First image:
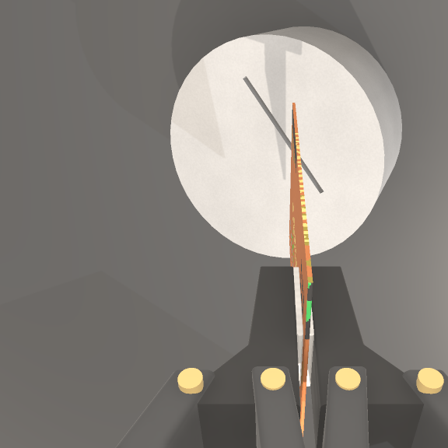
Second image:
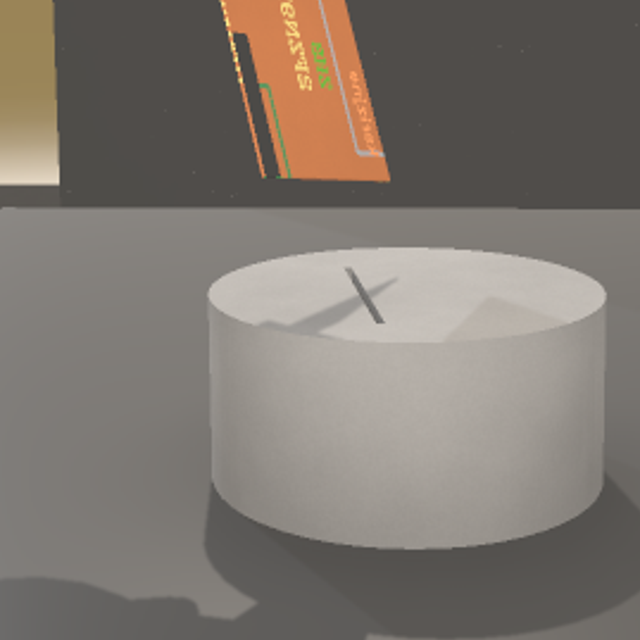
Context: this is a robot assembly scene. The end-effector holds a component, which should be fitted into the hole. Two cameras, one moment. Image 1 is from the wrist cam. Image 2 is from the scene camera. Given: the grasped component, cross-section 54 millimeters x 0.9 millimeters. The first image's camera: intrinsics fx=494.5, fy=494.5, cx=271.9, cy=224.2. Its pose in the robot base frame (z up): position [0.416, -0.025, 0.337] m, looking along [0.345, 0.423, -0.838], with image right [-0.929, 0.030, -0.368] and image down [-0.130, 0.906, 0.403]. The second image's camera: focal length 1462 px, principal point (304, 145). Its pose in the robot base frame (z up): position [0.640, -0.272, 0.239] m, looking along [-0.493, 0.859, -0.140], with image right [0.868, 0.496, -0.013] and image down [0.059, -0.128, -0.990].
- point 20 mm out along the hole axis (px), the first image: (264, 149)
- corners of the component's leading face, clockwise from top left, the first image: (292, 106), (295, 106), (291, 233), (289, 233)
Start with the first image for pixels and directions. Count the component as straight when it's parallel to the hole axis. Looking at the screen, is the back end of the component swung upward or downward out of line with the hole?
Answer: downward
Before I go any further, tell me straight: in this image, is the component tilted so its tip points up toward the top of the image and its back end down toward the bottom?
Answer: Yes
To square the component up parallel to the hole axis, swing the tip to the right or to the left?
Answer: right
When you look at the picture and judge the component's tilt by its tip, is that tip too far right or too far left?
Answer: The tip is too far left.
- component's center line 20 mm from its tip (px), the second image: (311, 101)
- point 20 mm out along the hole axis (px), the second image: (362, 210)
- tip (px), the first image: (291, 175)
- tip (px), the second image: (330, 179)
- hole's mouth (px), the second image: (363, 293)
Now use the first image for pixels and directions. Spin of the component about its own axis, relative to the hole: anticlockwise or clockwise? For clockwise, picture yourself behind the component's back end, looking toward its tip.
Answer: clockwise
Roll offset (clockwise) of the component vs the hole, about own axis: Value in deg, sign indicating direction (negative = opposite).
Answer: +39.4
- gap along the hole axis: 25.4 mm
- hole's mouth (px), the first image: (284, 136)
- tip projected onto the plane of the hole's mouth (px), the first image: (313, 154)
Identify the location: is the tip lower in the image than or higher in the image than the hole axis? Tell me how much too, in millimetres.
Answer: 6.4 mm lower
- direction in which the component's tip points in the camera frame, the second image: [0.23, 0.95, -0.20]
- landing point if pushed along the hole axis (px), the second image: (331, 282)
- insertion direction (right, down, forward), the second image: [0.01, 0.99, 0.14]
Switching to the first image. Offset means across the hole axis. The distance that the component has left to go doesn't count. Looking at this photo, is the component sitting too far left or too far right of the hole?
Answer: It's sitting too far right.
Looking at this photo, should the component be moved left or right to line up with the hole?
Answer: It should be moved left.
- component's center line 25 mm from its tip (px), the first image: (294, 215)
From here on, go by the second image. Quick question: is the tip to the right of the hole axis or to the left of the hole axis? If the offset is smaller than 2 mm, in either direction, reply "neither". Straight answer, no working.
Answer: left
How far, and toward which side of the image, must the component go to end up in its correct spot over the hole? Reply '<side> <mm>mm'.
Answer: right 7.6mm
